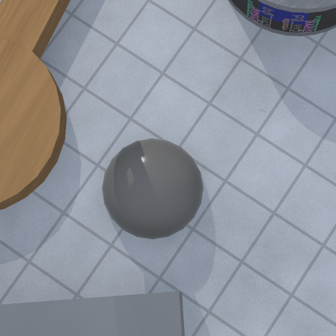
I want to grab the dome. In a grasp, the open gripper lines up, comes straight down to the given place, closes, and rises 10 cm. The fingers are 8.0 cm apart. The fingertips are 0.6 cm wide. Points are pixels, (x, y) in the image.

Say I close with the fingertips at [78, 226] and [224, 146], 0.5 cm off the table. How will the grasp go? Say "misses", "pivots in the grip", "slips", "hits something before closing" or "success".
success
